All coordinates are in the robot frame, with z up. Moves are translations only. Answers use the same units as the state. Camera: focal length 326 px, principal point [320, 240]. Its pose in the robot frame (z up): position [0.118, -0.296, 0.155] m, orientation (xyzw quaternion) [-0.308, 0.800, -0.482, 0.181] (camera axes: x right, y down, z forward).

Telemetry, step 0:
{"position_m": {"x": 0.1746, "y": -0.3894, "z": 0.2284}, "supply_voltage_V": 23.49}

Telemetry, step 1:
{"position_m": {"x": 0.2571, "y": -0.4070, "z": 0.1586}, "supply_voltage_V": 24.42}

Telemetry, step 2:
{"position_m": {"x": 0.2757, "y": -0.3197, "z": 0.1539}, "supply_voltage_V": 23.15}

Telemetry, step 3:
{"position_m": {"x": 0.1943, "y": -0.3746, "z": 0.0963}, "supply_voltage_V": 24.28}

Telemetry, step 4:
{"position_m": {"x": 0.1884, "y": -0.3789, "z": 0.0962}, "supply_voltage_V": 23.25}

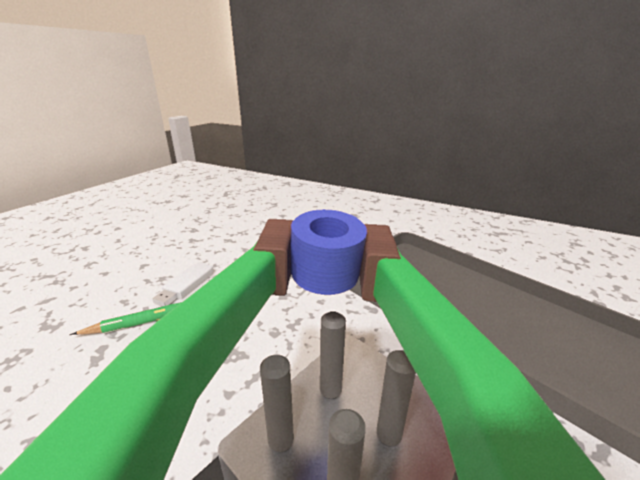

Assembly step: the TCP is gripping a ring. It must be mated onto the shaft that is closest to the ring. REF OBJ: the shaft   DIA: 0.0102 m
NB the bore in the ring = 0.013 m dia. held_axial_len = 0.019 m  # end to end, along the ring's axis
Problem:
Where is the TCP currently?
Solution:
{"x": 0.1884, "y": -0.3789, "z": 0.0962}

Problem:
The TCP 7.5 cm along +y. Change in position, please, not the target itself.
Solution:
{"x": 0.0000, "y": 0.0750, "z": 0.0000}
